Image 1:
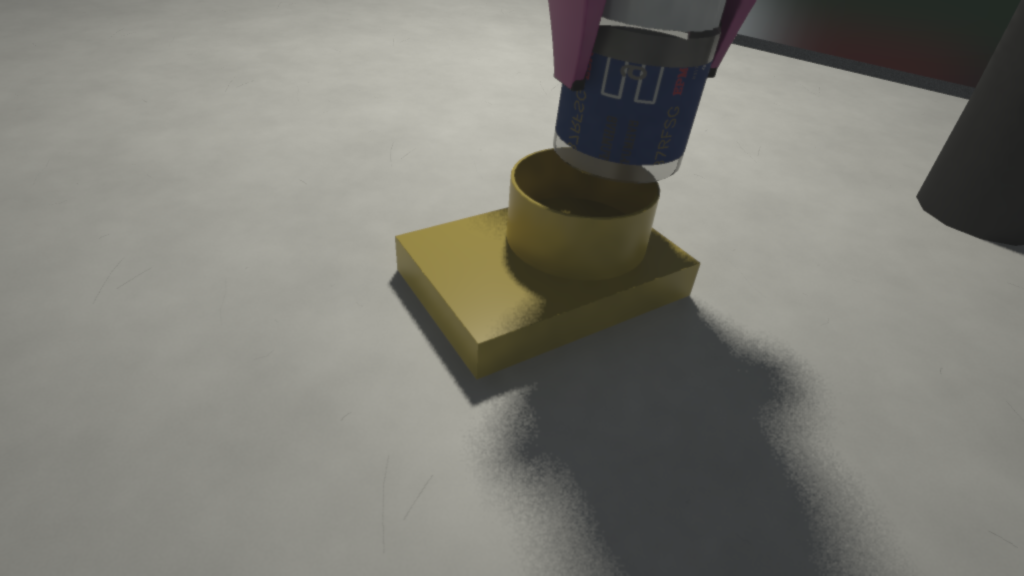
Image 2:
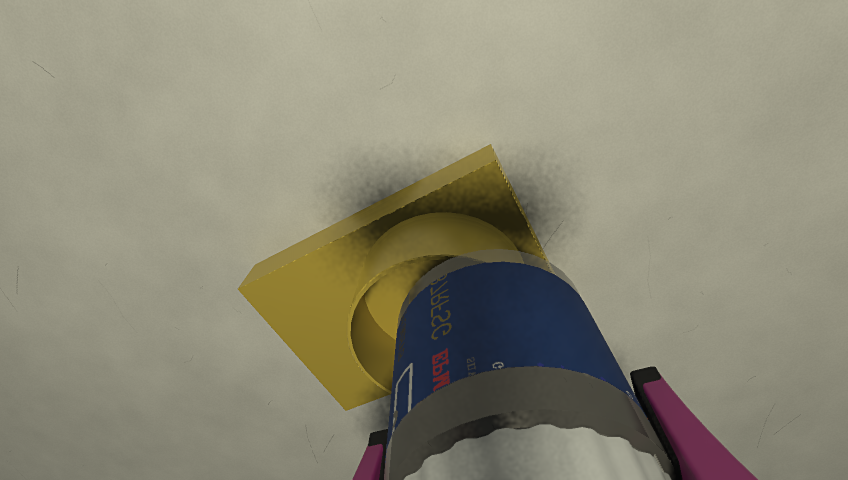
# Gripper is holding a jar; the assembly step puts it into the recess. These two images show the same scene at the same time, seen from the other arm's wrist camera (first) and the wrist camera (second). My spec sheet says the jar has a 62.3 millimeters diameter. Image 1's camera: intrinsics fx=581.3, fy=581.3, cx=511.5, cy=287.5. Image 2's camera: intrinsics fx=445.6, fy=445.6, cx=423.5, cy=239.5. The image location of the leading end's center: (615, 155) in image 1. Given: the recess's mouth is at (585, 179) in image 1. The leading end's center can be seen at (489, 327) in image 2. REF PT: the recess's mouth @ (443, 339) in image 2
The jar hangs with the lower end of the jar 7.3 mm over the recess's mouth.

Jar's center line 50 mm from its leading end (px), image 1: (639, 48)
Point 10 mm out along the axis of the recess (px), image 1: (588, 160)
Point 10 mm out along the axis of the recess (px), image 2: (443, 358)
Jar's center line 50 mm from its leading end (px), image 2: (516, 460)
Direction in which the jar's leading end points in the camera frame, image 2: [0.00, -0.46, 0.89]
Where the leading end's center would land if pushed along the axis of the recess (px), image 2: (487, 313)
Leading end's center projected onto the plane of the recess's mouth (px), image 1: (612, 168)
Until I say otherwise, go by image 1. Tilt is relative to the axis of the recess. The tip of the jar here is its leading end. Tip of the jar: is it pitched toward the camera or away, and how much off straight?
Toward, 2°
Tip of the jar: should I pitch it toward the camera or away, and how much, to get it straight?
Away, 2°
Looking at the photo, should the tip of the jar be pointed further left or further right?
It should be pointed further right.
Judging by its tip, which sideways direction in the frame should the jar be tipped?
Right
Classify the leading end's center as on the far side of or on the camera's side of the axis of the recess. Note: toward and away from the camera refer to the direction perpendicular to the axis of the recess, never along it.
Far side
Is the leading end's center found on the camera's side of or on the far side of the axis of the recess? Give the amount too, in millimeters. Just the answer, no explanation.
Far side, 15.5 mm
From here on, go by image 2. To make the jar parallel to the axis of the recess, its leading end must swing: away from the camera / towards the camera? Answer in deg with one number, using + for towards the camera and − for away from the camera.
+1
